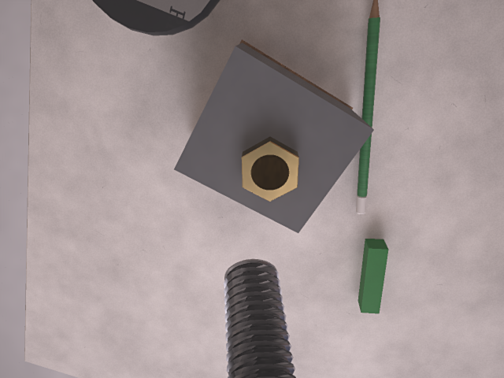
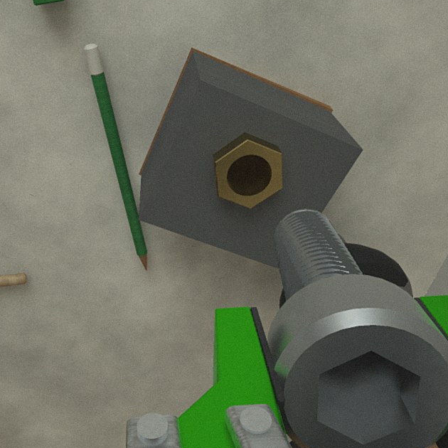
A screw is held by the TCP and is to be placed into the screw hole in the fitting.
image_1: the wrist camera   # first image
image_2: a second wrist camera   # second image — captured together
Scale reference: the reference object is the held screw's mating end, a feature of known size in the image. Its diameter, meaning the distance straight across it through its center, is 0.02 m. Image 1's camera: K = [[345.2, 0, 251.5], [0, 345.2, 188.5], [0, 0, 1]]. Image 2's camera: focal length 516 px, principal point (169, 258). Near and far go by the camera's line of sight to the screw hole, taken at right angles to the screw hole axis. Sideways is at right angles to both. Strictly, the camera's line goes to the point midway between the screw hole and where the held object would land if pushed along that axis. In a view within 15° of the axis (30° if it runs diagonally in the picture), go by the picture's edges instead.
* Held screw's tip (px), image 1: (250, 274)
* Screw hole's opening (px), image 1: (270, 172)
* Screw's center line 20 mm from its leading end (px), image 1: (256, 327)
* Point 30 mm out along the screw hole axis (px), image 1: (270, 197)
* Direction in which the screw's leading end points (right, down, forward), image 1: [-0.09, -0.64, 0.76]
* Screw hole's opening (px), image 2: (249, 175)
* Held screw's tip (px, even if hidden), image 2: (303, 236)
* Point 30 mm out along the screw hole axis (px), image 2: (260, 206)
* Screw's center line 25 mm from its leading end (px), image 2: (313, 262)
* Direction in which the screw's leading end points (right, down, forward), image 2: [0.13, -0.33, 0.94]
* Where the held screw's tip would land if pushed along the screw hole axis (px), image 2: (265, 152)
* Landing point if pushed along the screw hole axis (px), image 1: (255, 190)

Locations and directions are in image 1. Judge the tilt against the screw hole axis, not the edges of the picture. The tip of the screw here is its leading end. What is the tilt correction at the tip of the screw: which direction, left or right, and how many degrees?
Right, 7°

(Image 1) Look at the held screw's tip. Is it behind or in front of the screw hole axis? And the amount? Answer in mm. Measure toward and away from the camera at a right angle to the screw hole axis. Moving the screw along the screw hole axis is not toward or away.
10.7 mm behind

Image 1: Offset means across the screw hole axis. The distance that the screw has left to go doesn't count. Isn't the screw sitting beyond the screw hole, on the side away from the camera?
Yes

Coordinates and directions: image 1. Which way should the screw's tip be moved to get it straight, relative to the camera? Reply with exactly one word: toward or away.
away

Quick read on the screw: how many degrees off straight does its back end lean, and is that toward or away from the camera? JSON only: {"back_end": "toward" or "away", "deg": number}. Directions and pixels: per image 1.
{"back_end": "away", "deg": 16}

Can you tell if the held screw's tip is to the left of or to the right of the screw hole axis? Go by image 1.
Left

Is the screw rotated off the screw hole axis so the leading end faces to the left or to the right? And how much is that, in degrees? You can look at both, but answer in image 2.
2 deg right
